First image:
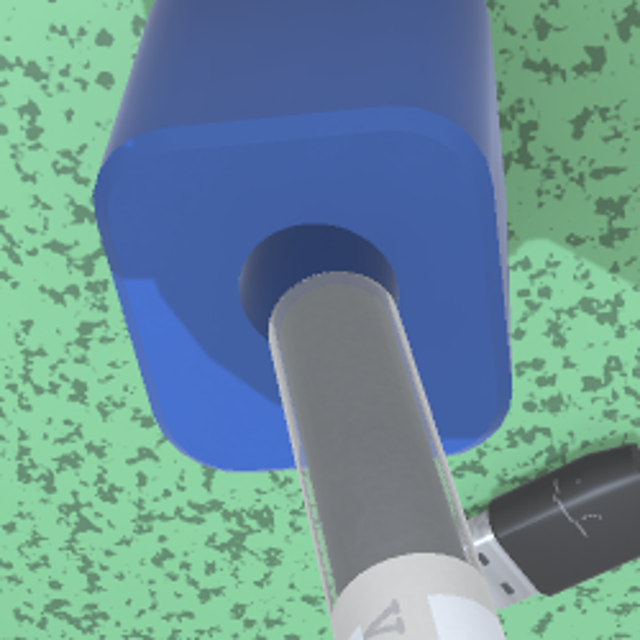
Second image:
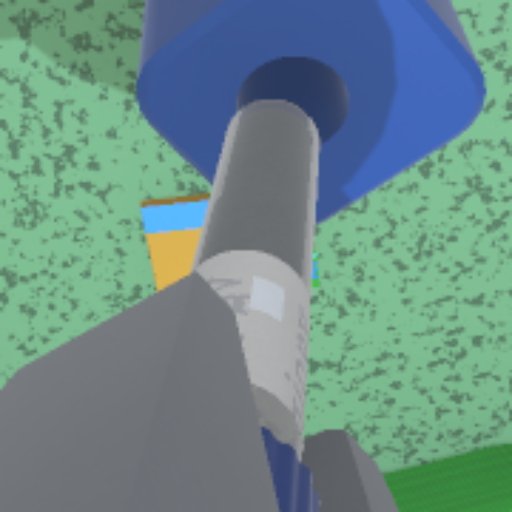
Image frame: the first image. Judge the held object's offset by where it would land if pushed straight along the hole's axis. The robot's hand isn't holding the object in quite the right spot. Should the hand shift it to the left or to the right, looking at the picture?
It should shift it to the left.

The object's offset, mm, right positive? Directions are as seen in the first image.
1.6 mm

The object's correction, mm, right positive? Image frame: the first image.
-1.6 mm

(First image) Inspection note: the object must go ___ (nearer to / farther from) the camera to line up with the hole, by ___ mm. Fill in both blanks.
Farther from, 2.8 mm

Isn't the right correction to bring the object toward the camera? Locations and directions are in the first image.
No

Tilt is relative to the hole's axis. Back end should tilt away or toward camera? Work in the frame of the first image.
away

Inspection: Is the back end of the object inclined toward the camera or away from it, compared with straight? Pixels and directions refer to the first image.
The back end is inclined 2° toward the camera.

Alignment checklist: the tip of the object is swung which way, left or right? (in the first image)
left
